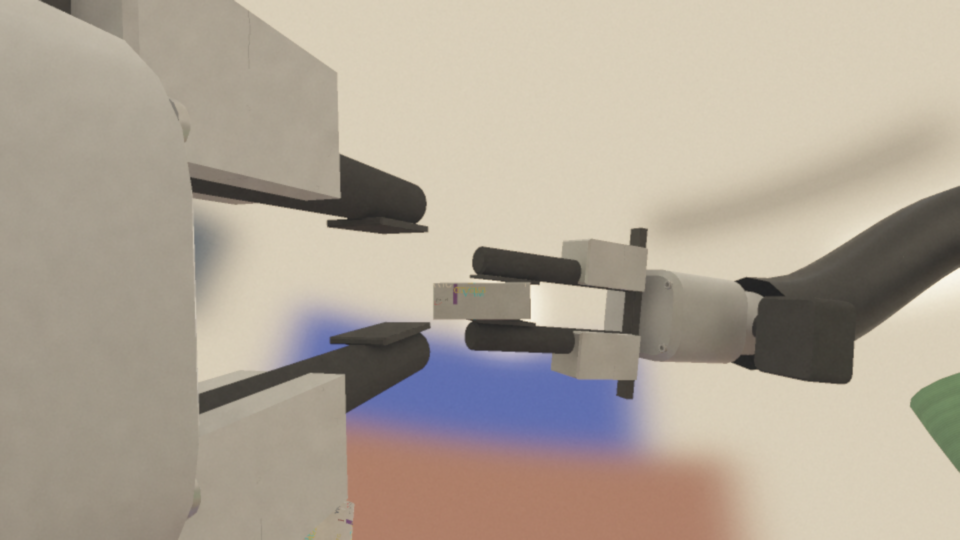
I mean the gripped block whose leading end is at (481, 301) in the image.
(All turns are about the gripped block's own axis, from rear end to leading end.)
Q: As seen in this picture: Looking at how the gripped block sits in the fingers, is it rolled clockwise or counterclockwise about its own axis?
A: Counterclockwise
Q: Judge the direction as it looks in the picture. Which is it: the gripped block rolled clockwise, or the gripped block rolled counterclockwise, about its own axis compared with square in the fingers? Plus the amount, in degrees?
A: 6 degrees counterclockwise
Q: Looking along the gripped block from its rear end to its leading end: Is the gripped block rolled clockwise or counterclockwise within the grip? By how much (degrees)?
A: 6 degrees clockwise
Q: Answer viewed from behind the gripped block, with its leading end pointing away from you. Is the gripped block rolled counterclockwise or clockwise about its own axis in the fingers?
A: Clockwise
